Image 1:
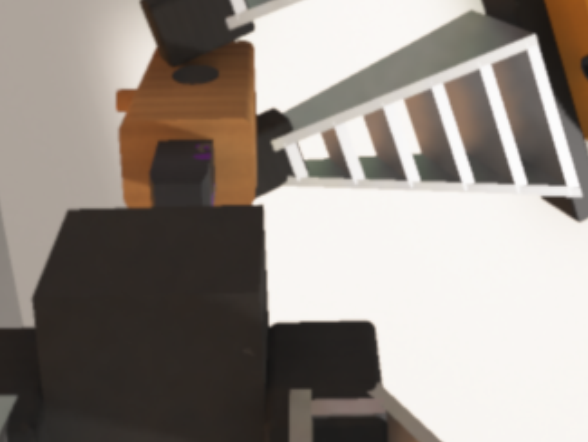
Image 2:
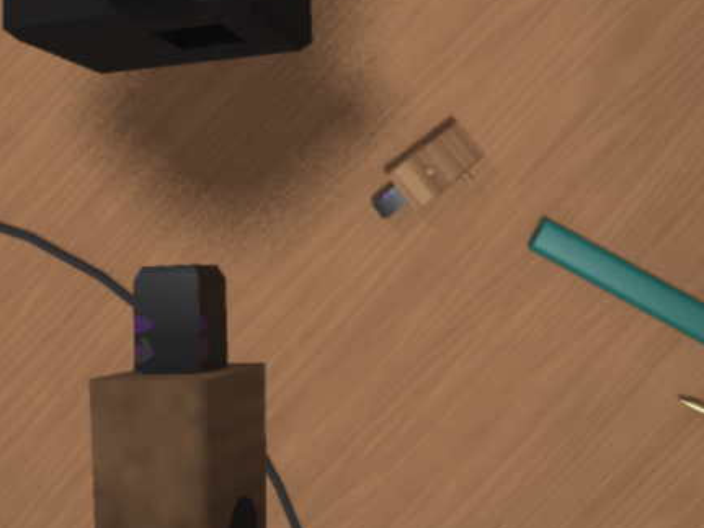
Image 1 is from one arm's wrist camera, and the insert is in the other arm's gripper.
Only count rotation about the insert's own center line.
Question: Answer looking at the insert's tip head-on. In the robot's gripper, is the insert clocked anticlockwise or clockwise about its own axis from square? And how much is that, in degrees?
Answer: Clockwise, 17°

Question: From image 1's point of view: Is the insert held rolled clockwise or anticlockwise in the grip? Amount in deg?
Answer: Clockwise, 17°

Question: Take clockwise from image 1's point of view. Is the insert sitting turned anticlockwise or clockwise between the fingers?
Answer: Clockwise

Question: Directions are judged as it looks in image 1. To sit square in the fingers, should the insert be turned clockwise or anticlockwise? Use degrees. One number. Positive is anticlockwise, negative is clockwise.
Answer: 17
